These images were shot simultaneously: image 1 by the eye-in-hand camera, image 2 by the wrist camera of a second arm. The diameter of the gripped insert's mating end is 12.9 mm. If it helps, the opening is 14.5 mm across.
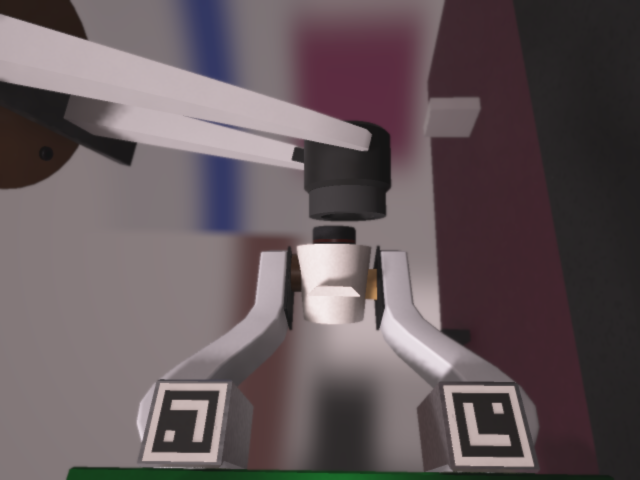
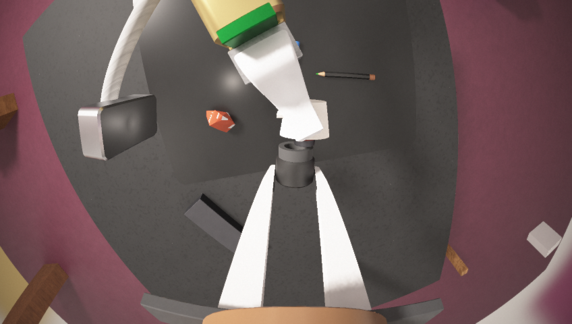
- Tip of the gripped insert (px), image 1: (334, 227)
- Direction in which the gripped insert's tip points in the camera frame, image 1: [0.01, -1.00, 0.08]
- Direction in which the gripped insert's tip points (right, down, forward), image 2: [-0.02, 0.93, 0.36]
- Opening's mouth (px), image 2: (296, 146)
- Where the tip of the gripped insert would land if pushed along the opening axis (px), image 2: (303, 148)
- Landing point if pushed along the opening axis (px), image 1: (334, 219)

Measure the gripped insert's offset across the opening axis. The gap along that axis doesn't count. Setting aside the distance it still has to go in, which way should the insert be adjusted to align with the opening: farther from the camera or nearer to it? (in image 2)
Farther

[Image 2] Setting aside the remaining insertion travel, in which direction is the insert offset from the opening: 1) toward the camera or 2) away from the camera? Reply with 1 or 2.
1
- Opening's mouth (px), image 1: (347, 216)

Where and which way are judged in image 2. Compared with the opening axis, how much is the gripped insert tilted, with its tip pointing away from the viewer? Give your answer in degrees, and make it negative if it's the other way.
1
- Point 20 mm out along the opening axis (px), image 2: (297, 114)

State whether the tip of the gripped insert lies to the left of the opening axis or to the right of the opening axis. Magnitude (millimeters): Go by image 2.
5.0 mm right

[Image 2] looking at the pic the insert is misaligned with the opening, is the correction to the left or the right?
to the left
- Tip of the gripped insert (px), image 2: (304, 144)
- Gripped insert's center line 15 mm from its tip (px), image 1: (333, 278)
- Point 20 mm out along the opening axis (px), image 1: (347, 286)

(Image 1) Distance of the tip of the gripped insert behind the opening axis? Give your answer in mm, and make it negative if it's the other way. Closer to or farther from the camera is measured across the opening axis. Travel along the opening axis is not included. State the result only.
4.8
